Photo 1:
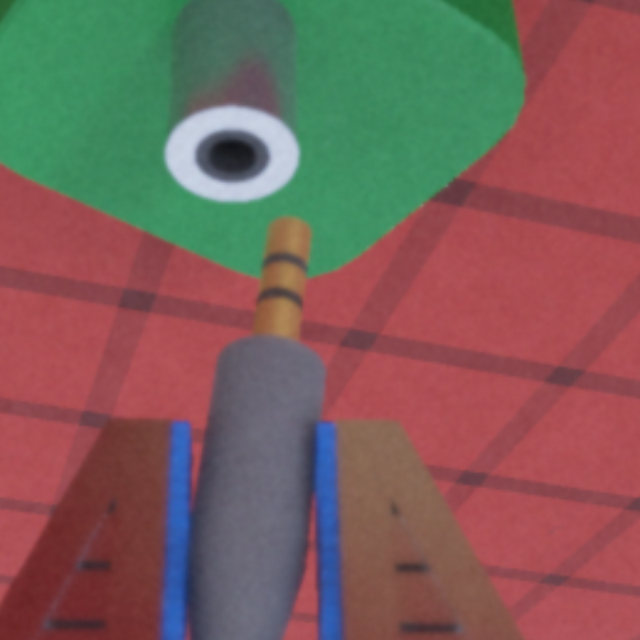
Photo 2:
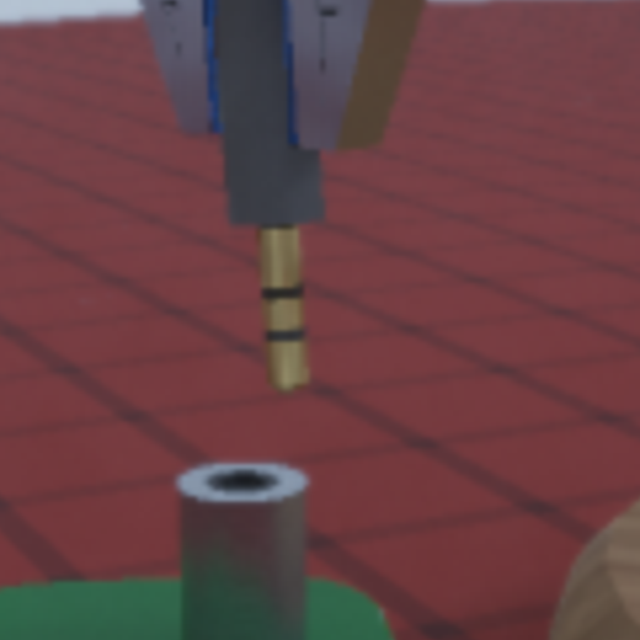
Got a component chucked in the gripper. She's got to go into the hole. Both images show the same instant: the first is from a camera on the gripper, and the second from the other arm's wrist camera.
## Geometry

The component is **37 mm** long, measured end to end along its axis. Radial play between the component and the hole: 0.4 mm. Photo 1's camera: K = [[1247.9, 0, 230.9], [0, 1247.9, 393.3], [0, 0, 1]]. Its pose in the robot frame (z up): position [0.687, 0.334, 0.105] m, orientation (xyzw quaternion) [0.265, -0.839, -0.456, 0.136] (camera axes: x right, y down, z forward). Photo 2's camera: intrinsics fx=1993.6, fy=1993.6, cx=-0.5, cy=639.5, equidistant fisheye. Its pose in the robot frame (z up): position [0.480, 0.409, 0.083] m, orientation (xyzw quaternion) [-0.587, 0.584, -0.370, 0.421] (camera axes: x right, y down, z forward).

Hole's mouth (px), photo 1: [232, 156]
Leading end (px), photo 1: [290, 227]
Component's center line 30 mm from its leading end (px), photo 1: [245, 563]
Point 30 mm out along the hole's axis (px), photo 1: [226, 464]
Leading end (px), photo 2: [288, 388]
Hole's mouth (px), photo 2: [242, 481]
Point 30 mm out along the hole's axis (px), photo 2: [233, 135]
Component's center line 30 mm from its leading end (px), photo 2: [261, 29]
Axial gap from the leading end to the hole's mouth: 9 mm
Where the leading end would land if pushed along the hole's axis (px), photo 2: [289, 491]
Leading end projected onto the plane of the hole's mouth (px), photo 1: [288, 145]

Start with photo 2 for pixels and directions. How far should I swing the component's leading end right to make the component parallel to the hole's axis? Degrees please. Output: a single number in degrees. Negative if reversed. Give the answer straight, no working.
-3

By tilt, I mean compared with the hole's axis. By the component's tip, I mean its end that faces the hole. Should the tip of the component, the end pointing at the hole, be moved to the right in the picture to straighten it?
No

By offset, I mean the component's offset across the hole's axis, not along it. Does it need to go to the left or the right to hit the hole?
left

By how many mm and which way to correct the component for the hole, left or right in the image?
4 mm left

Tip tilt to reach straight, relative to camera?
6° away from the camera.

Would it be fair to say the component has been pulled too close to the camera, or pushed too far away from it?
pulled
